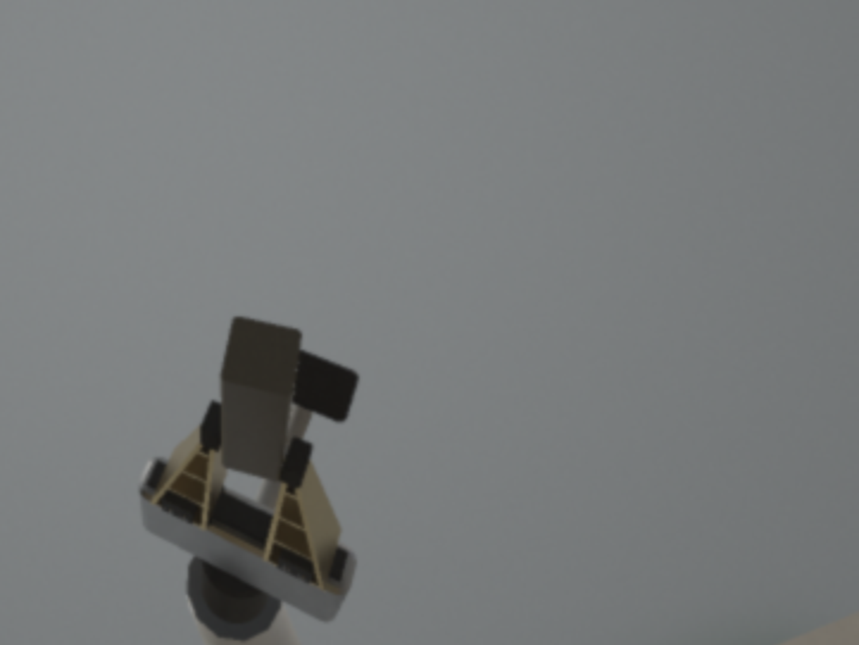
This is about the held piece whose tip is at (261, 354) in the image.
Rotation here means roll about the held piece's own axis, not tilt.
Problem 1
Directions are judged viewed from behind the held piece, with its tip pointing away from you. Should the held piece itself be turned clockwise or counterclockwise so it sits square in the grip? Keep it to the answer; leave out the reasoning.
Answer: Counterclockwise
